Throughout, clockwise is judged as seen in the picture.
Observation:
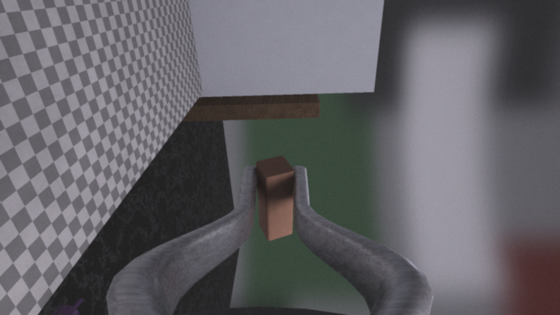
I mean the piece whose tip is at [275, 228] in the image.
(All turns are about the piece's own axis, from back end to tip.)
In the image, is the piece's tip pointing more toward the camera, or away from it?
away
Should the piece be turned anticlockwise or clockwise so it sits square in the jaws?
clockwise
